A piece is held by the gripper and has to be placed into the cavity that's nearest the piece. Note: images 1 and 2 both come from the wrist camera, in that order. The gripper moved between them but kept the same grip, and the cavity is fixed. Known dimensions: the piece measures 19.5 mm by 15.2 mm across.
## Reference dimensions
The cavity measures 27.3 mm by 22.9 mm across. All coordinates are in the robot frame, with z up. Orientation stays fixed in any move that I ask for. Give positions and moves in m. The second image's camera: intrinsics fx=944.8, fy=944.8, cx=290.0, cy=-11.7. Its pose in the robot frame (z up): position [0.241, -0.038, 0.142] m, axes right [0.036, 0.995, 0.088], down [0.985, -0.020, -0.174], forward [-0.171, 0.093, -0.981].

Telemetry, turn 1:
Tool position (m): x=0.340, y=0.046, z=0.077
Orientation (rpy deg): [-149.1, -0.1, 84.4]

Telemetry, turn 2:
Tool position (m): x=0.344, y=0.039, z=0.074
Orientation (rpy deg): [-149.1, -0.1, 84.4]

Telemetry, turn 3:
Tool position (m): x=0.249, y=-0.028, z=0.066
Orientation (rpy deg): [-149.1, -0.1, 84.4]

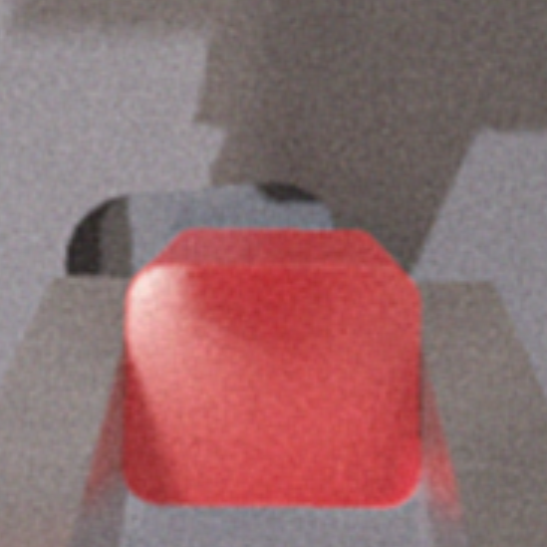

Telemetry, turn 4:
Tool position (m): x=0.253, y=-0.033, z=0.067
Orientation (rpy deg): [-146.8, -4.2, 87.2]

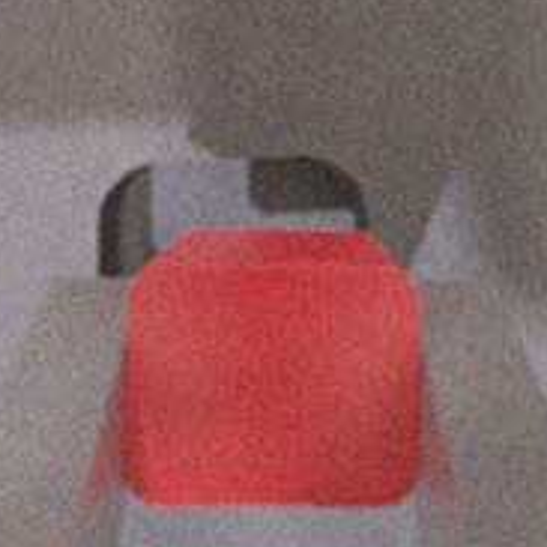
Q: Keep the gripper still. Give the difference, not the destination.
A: x=0.000, y=0.000, z=0.000
